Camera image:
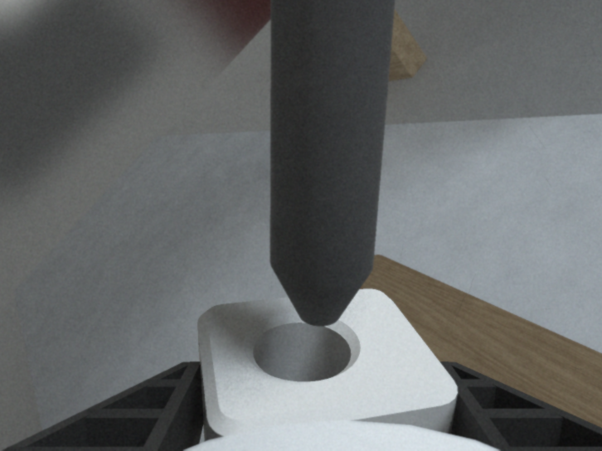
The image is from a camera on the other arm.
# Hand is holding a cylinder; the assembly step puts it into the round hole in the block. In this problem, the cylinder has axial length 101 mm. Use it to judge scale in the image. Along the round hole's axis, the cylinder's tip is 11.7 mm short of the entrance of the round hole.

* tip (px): [319, 314]
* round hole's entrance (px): [302, 342]
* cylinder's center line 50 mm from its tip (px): [330, 44]
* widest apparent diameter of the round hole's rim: 99 px
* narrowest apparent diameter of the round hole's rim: 59 px
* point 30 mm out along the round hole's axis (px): [306, 212]
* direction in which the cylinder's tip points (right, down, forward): [-0.02, 0.93, 0.35]
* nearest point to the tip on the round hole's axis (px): [303, 295]
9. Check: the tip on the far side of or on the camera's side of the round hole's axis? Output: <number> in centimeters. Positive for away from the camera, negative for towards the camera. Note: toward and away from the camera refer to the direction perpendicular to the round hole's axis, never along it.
-0.71
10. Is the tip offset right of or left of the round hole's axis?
right
